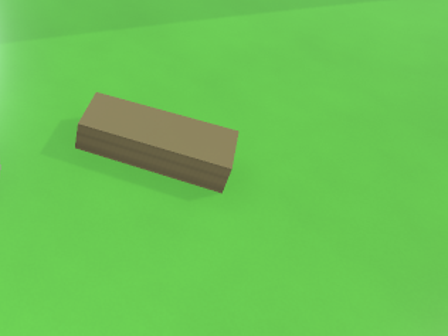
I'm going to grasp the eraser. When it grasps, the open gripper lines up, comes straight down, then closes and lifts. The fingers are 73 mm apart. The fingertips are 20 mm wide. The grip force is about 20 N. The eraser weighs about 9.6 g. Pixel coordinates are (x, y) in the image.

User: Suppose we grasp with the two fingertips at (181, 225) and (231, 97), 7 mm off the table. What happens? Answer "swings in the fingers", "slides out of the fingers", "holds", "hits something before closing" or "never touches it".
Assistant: holds
